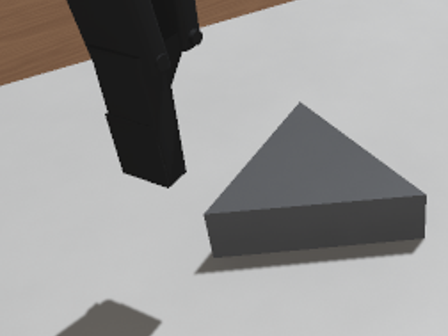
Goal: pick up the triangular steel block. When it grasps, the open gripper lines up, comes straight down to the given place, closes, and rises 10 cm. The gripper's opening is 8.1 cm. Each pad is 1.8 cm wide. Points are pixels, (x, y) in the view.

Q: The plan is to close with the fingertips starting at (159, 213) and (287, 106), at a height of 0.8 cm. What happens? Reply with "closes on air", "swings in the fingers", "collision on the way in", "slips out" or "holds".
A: closes on air
